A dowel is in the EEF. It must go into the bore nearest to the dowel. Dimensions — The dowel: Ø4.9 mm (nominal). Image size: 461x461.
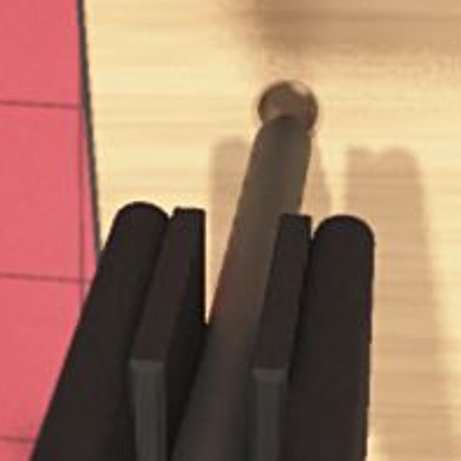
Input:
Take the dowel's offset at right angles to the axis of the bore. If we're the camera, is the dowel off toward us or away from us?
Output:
away from us
